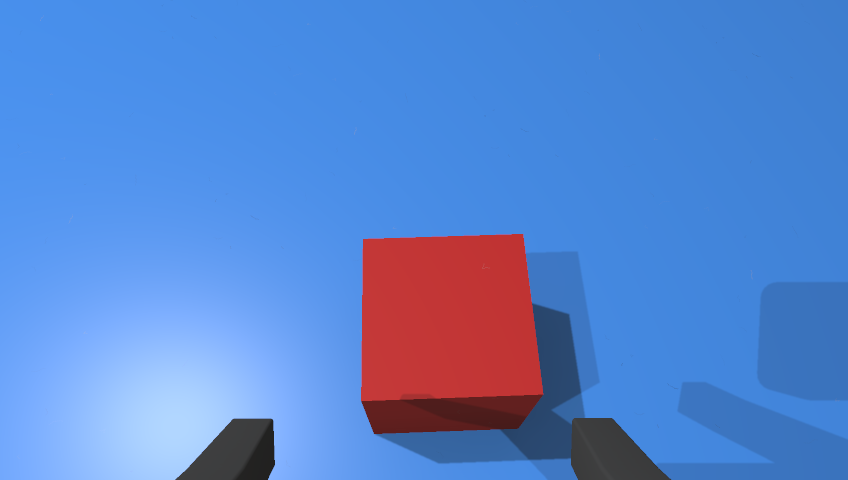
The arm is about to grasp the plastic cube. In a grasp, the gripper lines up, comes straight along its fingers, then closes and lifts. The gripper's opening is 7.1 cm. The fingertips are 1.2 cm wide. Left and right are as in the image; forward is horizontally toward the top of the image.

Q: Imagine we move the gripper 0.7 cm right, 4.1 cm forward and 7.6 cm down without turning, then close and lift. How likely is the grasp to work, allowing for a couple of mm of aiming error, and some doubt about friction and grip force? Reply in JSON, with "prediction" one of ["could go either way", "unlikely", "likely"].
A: {"prediction": "could go either way"}
